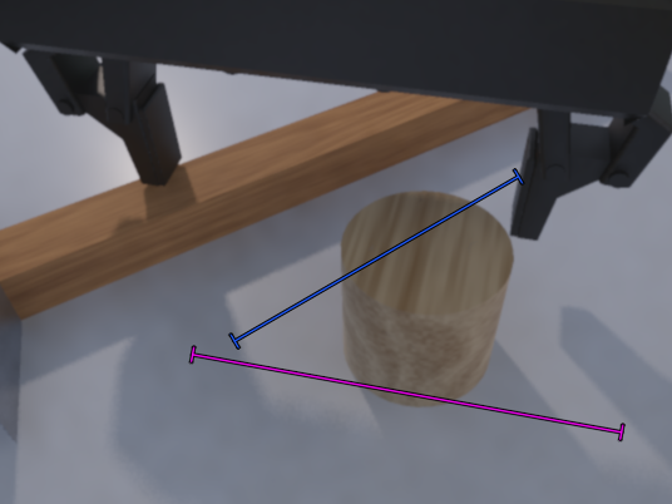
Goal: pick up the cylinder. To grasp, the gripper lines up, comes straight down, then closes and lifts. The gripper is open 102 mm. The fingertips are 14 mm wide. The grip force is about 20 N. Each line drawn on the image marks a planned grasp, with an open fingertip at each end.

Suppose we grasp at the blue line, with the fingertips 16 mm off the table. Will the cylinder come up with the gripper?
No
